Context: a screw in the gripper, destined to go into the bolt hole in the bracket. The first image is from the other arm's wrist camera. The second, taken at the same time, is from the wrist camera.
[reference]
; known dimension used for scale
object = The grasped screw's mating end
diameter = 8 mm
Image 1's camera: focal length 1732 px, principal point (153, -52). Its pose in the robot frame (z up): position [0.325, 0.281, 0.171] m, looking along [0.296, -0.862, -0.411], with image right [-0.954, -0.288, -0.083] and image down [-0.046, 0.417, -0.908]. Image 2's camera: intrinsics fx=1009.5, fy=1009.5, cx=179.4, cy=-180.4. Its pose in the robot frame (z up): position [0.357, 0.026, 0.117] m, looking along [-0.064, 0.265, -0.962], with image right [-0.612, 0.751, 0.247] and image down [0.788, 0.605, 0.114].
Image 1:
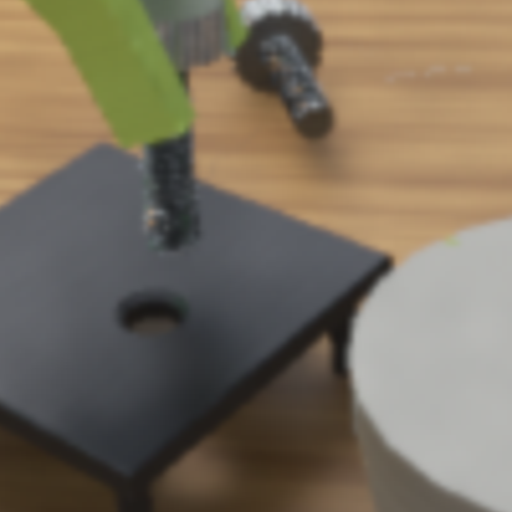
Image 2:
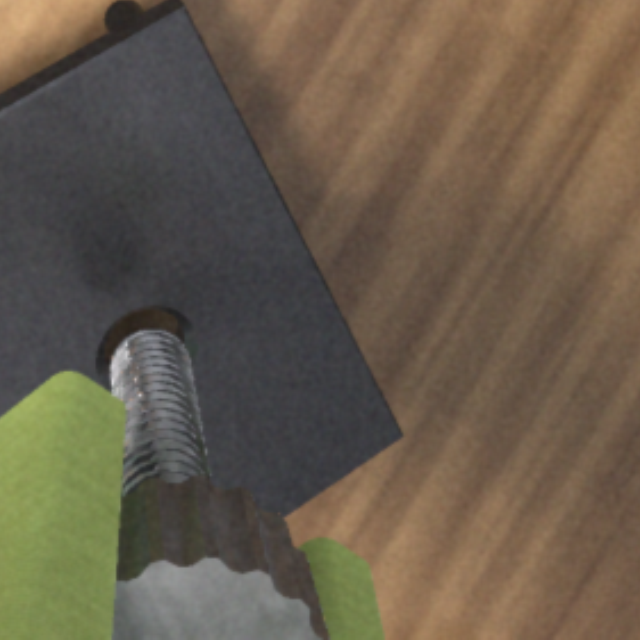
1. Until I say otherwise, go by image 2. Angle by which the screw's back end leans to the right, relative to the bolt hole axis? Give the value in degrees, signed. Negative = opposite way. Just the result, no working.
-8
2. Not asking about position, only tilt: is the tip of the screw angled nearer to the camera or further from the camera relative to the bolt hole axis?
Further
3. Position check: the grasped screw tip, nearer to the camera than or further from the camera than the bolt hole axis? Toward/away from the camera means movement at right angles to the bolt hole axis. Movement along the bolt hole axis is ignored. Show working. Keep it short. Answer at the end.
Image 2: tip at (150, 366), bolt hole at (147, 354)
Image 1: tip at (174, 243), bolt hole at (151, 311)
Let g be the gap along the axis, d the offset away from image 2's camera, and s the offset to the right in image 2
s ≈ -0.1 mm
In image 2 it looks 1.0 mm out along the axis: 0.59 g + 0.8 d = 1.0
In image 1 it looks 9.2 mm out along the axis: 0.81 g - 0.35 d - 0.48 s = 9.2
Solving: g = 9.0 mm, d = -5.4 mm
Final answer: Nearer
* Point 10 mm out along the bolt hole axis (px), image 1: (145, 254)
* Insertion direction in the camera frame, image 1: [0.08, 0.91, 0.41]
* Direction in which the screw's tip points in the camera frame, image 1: [0.07, 0.97, 0.24]
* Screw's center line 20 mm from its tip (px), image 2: (165, 518)
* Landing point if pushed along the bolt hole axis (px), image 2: (131, 311)
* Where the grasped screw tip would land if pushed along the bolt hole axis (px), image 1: (179, 295)
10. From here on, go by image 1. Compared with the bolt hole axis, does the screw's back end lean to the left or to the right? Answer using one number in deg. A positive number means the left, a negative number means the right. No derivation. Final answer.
-1
